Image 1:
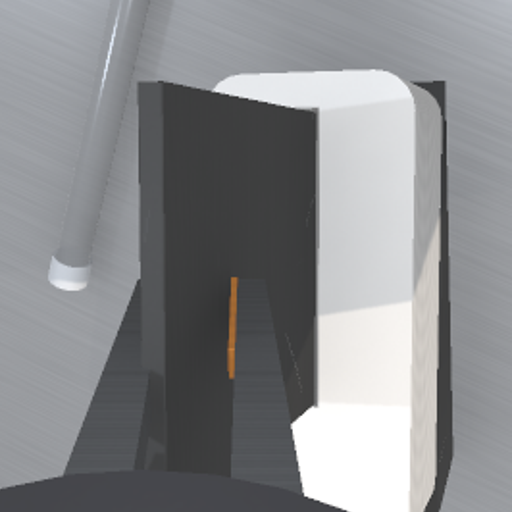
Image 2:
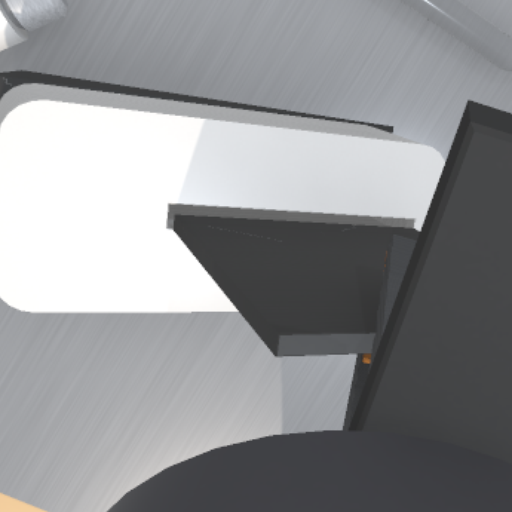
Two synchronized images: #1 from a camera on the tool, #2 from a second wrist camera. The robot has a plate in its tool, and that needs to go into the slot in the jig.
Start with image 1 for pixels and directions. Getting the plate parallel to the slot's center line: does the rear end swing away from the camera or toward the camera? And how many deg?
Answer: 0.0°

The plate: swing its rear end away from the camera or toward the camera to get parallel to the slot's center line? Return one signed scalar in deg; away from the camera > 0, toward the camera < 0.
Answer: 0.0

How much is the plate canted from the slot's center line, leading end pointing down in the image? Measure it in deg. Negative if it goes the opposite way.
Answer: 0.0

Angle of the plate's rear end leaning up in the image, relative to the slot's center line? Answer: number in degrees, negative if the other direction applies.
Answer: 0.0

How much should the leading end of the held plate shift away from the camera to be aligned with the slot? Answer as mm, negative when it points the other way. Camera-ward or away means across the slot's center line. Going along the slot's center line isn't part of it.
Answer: +1.0
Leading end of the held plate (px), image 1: (307, 260)
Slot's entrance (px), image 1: (304, 259)
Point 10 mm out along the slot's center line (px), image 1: (291, 263)
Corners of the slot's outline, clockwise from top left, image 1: (292, 108), (318, 108), (316, 407), (291, 405)
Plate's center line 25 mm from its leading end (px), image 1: (271, 271)
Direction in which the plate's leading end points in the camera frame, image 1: [0.33, -0.09, 0.94]
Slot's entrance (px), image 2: (300, 223)
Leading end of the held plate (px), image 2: (302, 228)
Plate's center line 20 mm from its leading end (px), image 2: (330, 249)
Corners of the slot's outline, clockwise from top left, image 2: (169, 203), (415, 219), (412, 240), (166, 228)
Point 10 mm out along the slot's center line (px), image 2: (314, 233)
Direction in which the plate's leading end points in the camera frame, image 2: [-0.48, -0.27, 0.84]
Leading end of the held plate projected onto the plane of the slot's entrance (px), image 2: (300, 227)
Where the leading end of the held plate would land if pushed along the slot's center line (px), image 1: (309, 259)
